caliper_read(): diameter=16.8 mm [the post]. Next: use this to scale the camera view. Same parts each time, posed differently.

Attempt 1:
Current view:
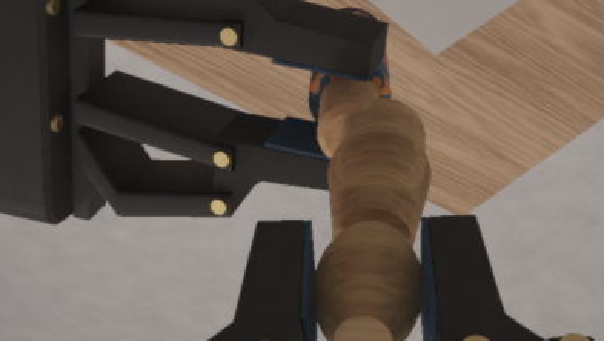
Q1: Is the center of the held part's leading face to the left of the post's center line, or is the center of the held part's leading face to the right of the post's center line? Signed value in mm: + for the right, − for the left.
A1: 8.5
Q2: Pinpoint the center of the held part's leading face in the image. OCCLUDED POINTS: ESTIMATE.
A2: (383, 137)
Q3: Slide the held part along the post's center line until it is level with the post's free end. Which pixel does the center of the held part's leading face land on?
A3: (383, 136)

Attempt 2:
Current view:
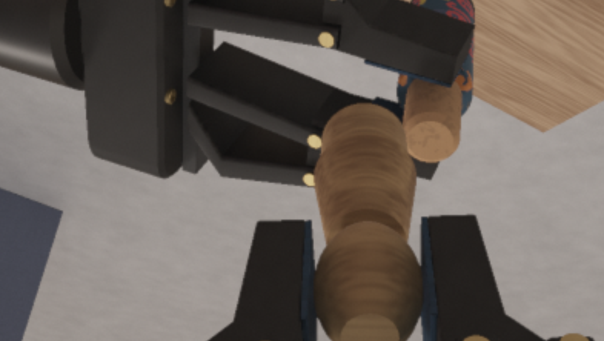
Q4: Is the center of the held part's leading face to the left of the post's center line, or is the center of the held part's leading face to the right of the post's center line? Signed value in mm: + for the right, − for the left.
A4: -17.6
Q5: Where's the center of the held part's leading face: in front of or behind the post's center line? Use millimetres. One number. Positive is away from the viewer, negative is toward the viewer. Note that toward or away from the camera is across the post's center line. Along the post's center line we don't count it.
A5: -12.2
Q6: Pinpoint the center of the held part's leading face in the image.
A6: (364, 143)
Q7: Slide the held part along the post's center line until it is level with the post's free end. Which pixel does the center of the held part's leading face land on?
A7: (373, 95)

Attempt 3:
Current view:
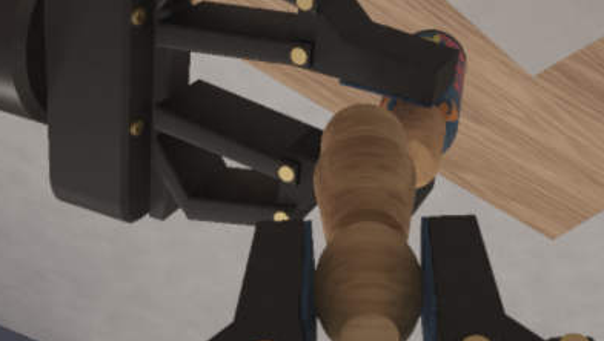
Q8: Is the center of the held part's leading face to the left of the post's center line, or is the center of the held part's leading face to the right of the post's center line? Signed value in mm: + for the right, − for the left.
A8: -12.1
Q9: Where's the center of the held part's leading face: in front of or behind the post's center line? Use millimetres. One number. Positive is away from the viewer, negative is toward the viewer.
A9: -2.4
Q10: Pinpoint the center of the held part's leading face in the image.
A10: (364, 143)
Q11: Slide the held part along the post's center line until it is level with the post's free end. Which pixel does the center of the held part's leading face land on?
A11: (365, 140)

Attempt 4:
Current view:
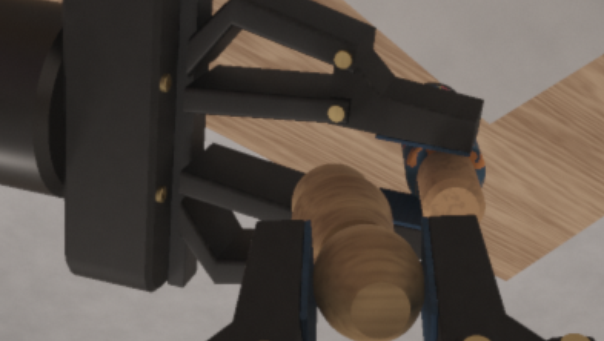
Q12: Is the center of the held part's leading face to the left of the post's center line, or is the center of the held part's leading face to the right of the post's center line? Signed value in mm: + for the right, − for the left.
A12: -31.5
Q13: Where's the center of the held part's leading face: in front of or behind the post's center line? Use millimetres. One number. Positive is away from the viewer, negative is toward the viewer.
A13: -6.4
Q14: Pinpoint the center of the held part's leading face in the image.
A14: (333, 204)
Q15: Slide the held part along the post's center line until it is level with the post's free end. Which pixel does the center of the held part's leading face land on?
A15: (333, 199)

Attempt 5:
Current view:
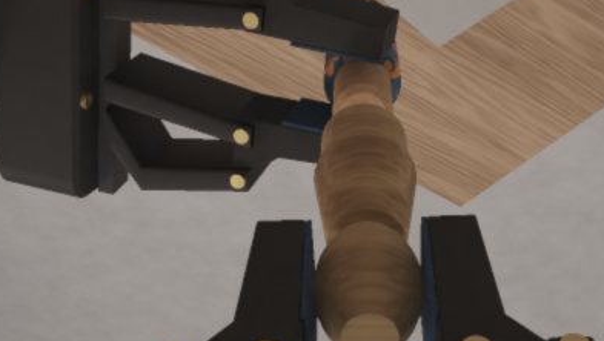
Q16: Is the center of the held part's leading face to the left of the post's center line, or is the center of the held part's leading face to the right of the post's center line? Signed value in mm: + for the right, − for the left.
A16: 0.0
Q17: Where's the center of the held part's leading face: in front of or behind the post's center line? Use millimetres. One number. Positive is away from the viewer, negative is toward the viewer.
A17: 0.0
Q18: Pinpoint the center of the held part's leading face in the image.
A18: (364, 143)
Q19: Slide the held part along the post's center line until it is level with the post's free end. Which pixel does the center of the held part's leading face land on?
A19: (363, 115)

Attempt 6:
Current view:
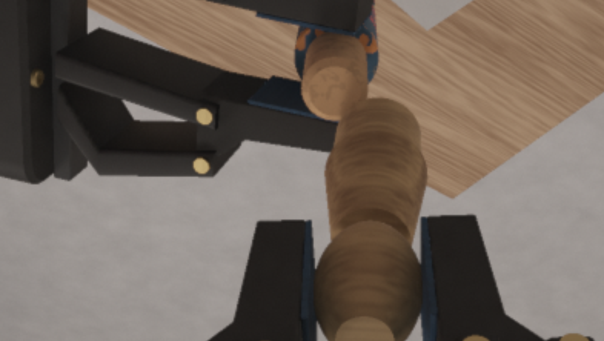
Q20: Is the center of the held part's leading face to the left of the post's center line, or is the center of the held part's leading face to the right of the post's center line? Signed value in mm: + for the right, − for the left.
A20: 10.9
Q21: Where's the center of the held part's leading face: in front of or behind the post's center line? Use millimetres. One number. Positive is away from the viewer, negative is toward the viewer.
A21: 11.7
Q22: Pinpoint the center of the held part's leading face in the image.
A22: (378, 137)
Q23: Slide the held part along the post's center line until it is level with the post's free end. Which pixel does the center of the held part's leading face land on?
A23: (378, 134)

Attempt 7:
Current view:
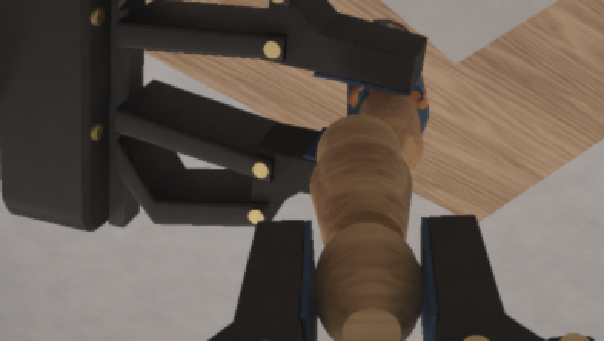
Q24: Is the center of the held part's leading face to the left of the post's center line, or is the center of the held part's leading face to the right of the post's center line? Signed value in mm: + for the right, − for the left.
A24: -8.4
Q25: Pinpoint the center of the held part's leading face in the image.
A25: (359, 154)
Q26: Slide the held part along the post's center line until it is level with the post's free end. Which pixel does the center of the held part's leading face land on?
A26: (359, 151)

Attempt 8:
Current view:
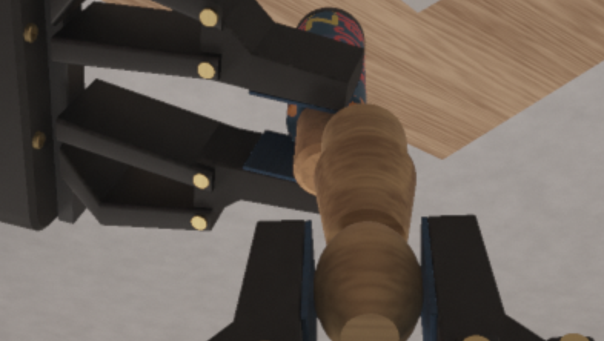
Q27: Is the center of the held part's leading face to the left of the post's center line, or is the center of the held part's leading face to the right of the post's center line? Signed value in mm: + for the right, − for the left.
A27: 10.1
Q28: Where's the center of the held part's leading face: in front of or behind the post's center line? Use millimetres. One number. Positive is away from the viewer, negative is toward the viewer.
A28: -10.3
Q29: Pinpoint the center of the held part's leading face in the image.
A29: (364, 143)
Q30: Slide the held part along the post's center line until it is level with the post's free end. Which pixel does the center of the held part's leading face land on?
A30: (364, 139)
